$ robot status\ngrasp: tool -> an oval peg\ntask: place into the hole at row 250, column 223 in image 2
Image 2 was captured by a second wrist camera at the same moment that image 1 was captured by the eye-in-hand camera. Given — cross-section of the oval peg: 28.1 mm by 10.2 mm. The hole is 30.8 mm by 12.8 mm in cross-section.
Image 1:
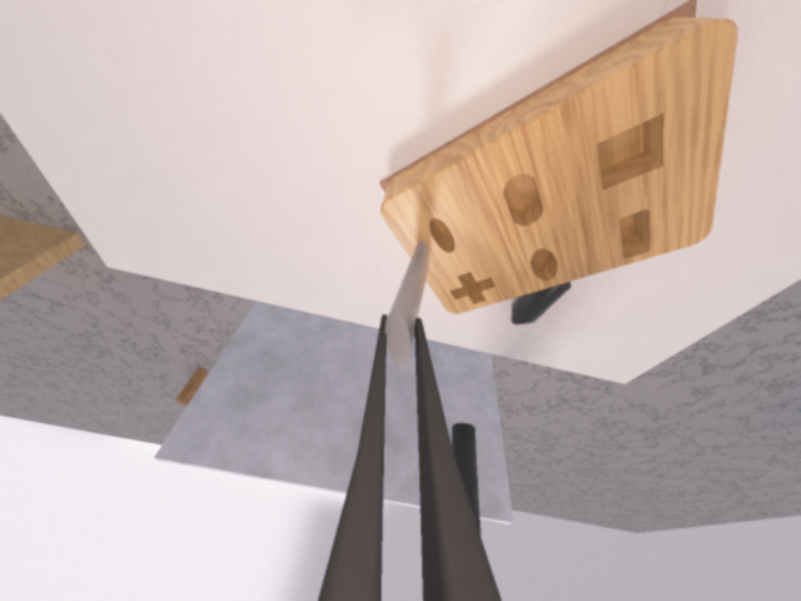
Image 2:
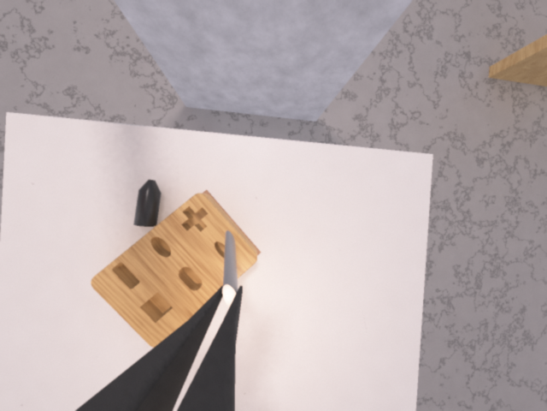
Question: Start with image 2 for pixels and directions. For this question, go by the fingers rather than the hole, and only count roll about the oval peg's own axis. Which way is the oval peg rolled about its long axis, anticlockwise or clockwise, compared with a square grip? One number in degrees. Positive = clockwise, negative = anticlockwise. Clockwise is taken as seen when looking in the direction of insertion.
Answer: -14

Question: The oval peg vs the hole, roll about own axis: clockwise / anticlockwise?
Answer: clockwise

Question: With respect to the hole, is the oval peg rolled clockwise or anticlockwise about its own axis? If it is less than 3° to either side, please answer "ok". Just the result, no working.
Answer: clockwise

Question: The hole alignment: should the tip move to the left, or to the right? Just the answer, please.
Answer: left

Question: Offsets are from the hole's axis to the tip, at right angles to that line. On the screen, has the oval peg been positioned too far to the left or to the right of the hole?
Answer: It has been positioned too far to the right.

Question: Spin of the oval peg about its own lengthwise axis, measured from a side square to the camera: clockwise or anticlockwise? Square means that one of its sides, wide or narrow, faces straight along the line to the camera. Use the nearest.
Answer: anticlockwise

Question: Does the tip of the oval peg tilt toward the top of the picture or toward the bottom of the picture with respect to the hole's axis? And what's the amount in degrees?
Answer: up, 17°

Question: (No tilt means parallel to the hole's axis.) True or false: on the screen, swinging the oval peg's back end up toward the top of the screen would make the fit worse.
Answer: False

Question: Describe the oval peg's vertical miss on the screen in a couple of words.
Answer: Too far up

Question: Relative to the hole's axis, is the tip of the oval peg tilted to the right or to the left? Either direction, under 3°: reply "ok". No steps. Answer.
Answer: left

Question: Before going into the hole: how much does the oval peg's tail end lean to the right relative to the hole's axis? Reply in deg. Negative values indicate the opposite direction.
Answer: 6
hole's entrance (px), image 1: (442, 236)
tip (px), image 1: (421, 260)
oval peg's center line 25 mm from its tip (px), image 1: (417, 273)
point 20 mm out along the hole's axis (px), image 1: (442, 253)
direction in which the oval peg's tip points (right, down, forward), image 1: [0.16, -0.46, 0.87]
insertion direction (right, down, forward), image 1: [0.11, -0.71, 0.70]
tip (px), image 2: (230, 240)
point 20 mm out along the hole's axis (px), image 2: (220, 254)
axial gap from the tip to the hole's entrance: 10 mm
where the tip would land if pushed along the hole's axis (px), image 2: (231, 238)
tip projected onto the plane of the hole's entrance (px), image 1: (422, 251)

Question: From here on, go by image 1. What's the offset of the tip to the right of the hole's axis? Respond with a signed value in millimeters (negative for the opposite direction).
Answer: -13

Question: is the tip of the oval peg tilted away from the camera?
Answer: yes
